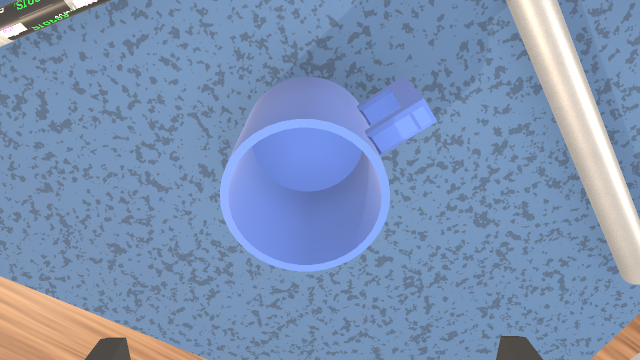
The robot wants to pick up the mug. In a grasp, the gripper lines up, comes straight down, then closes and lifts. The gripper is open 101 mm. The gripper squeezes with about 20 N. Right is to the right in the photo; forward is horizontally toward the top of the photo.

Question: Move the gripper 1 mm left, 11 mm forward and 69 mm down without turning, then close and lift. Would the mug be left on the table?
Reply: Yes

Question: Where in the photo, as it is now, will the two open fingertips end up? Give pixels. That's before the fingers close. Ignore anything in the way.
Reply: (186, 200) and (438, 200)

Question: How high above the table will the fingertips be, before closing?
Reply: 88 mm
